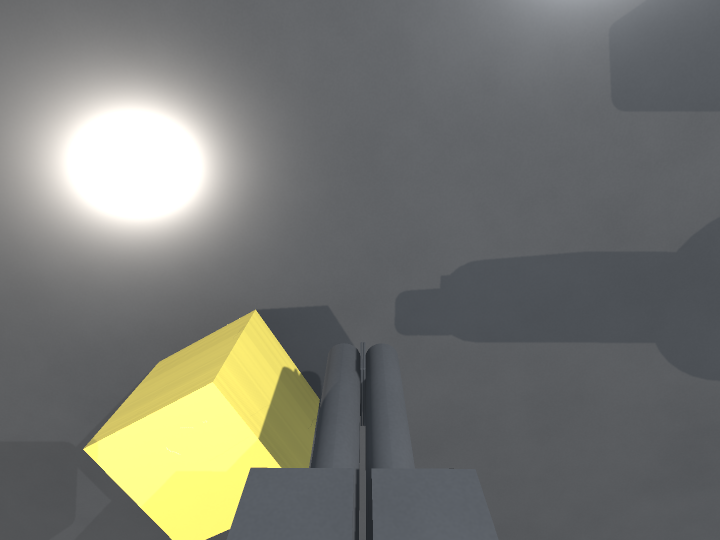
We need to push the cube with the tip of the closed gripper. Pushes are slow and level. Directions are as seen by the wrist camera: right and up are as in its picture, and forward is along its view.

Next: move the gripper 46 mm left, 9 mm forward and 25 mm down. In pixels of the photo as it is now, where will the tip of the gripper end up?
[232, 435]

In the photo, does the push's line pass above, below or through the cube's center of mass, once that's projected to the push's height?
Through it

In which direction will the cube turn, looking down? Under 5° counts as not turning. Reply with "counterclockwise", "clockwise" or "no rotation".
no rotation
